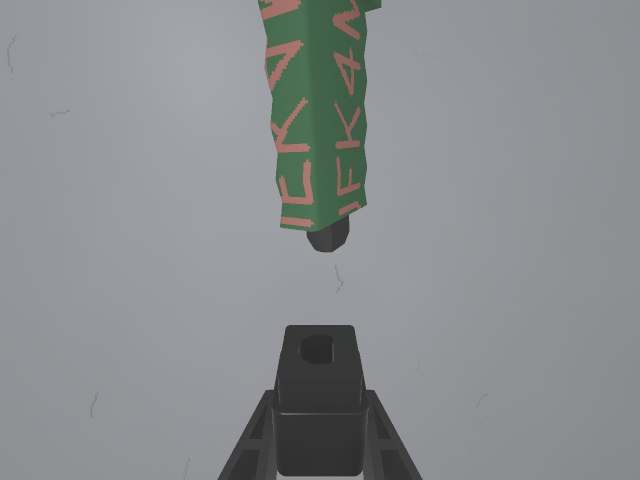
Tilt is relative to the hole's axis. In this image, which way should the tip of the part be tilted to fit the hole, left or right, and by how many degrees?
Left, 2.9 degrees

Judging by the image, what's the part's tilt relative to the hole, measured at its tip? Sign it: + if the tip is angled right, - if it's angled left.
2.9°

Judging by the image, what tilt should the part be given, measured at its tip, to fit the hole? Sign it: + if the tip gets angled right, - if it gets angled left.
-2.9°

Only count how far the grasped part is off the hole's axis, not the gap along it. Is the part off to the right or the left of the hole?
It's off to the right.

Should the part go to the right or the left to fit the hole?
It should go to the left.

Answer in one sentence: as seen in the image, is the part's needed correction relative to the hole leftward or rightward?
Its needed correction is leftward.

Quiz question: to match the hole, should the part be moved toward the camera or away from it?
Away from it

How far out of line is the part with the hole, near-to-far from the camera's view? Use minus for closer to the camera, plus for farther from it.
-1.3 mm

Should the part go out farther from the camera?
Yes

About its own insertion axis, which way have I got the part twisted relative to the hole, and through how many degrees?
Clockwise, through 30.6 degrees.

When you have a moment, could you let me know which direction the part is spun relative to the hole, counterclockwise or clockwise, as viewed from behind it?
Clockwise
